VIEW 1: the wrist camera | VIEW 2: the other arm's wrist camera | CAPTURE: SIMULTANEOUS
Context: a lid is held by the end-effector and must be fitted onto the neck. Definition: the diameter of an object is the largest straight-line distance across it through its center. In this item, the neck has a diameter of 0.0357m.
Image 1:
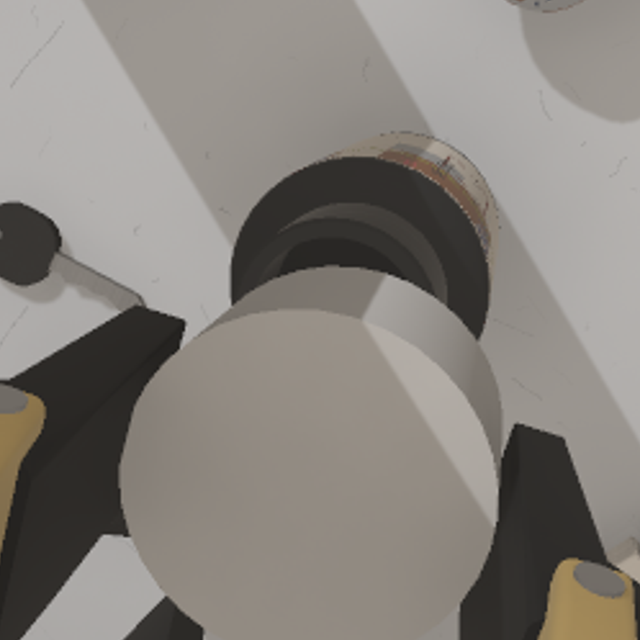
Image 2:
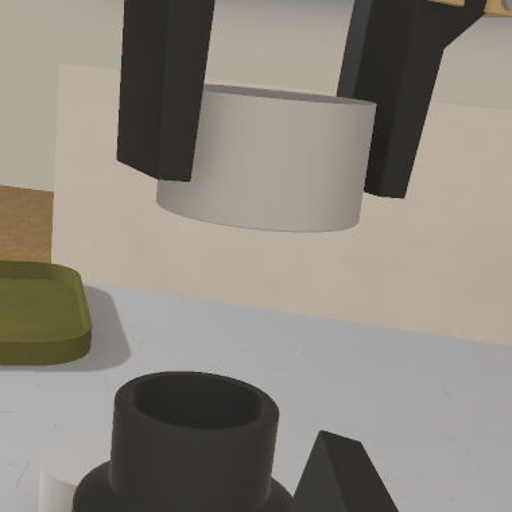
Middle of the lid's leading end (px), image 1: (344, 421)
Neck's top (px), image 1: (334, 322)
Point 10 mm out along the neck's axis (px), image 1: (323, 337)
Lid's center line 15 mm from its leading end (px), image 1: (321, 465)
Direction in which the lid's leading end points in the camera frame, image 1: [0.06, -0.25, 0.97]
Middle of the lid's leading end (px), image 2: (256, 210)
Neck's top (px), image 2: (197, 400)
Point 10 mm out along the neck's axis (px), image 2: (201, 356)
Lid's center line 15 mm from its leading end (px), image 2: (265, 136)
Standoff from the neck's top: 41.4 mm
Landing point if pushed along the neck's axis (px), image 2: (235, 396)
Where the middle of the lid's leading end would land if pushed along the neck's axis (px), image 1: (386, 338)

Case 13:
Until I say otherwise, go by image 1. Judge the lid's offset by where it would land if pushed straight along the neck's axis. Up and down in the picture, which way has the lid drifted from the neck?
Down

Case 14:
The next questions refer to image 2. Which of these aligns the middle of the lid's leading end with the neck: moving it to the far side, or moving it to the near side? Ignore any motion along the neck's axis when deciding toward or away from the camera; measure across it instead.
Near side

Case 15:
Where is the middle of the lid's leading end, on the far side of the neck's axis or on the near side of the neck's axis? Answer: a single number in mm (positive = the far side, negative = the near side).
4.4
